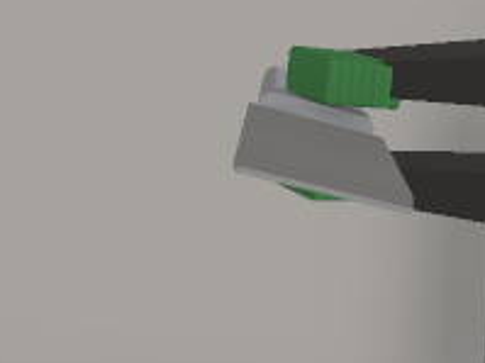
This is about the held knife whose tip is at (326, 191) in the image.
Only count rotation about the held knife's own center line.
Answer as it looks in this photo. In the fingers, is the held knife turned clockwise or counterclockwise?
clockwise
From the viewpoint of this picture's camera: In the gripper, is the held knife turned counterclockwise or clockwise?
clockwise
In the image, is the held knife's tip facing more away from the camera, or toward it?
toward
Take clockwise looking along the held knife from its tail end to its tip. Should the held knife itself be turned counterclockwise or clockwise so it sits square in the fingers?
clockwise
